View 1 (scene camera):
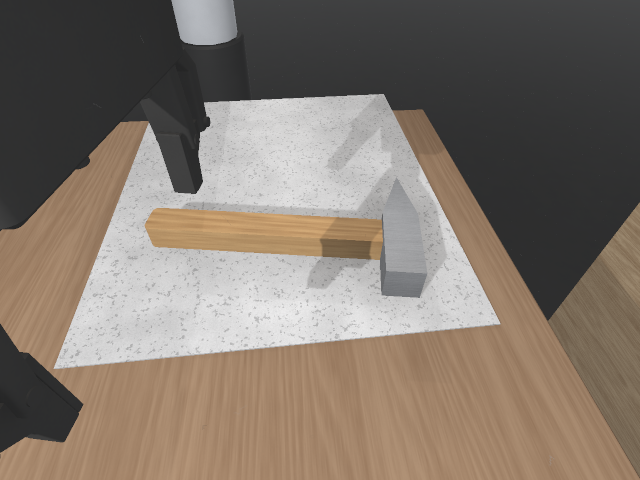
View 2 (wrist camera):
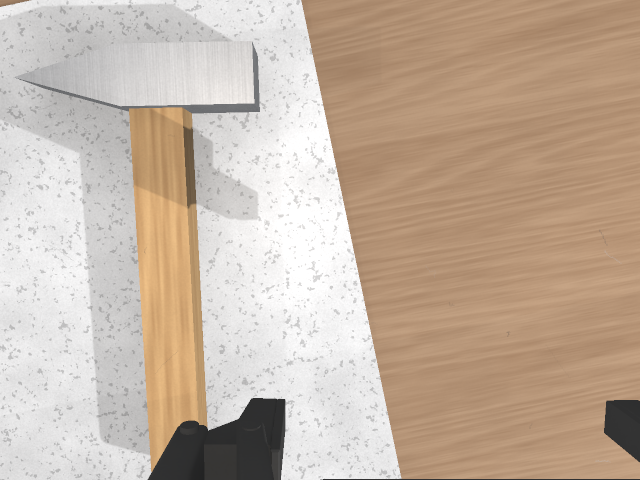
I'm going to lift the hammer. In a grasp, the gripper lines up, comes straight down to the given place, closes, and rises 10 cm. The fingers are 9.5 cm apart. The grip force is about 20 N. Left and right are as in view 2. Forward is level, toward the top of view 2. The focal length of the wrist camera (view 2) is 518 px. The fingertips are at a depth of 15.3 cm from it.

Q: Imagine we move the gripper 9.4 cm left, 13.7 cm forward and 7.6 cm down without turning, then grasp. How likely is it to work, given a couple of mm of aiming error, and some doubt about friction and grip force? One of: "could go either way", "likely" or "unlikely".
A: unlikely

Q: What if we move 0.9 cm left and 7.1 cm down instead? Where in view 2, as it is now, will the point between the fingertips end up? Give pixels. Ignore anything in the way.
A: [381, 343]

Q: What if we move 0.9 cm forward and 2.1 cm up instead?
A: [469, 417]

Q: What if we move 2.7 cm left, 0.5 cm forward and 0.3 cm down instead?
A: [355, 397]

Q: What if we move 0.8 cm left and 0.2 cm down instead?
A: [418, 413]
